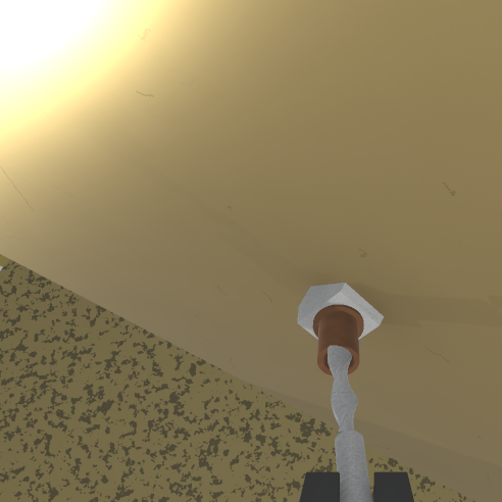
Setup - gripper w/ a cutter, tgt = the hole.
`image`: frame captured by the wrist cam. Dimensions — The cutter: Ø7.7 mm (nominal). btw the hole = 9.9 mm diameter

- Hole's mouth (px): [338, 361]
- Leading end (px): [338, 350]
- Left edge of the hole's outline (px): [323, 361]
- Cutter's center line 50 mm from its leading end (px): [353, 479]
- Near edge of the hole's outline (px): [338, 350]
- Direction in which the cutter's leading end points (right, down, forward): [-0.10, -0.55, 0.83]
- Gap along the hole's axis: 2 mm
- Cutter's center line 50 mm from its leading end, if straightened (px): [338, 486]
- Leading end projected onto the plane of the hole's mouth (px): [338, 345]

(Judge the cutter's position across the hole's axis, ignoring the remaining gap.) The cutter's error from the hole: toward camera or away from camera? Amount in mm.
Toward camera, 7 mm.

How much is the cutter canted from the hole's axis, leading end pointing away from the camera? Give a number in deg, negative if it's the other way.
3

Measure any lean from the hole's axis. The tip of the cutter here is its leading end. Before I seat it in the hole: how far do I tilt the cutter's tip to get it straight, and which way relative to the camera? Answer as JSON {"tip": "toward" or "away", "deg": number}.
{"tip": "toward", "deg": 3}

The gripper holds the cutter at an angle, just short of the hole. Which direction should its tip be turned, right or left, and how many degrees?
Right, 4 degrees

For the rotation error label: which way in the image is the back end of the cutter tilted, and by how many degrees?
Right, 4°
